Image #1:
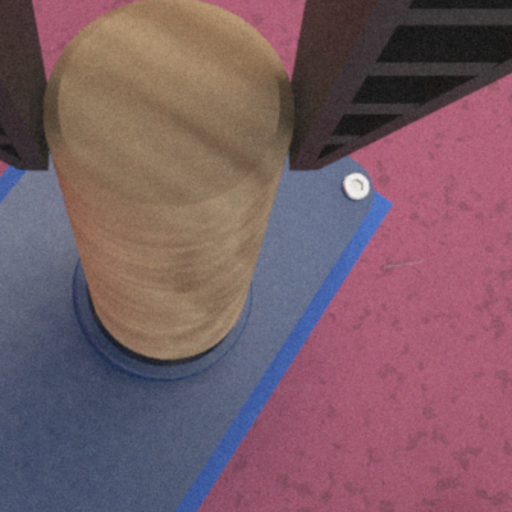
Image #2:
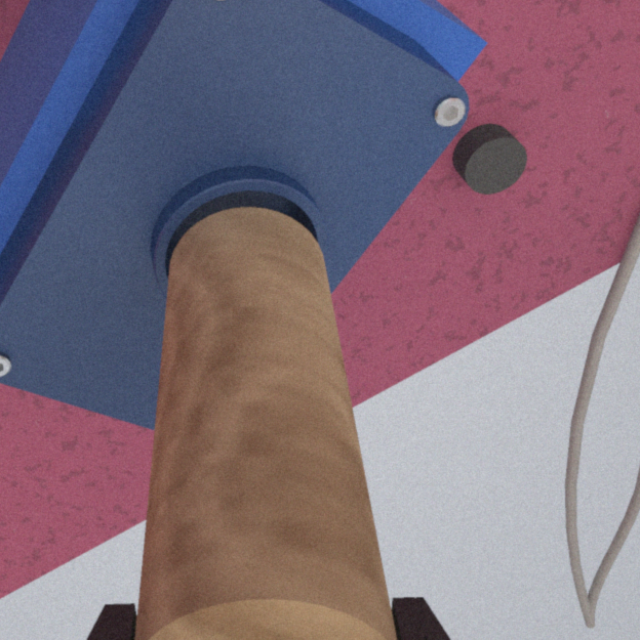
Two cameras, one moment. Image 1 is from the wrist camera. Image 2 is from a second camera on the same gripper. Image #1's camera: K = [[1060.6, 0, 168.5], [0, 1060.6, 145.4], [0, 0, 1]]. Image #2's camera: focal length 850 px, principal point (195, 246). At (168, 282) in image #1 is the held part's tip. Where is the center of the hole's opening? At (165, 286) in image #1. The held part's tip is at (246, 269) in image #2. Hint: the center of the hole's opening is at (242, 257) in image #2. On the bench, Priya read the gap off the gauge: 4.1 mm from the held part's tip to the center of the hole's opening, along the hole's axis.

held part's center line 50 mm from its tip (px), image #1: (168, 201)
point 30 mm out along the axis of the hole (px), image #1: (193, 254)
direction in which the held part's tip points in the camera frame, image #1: [0.00, 0.37, 0.93]
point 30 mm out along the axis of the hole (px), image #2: (275, 355)
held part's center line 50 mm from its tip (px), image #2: (255, 454)
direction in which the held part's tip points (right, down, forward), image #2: [0.03, -0.53, 0.85]
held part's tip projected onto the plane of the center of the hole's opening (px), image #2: (242, 257)
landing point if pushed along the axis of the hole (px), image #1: (165, 286)
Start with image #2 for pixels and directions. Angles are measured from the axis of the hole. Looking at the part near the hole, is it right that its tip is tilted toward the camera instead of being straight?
No
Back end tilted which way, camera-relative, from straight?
Toward the camera.
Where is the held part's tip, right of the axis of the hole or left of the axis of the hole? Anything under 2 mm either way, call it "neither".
neither
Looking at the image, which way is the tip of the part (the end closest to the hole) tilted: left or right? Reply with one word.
right
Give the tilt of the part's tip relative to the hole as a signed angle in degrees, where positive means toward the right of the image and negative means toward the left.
+9°
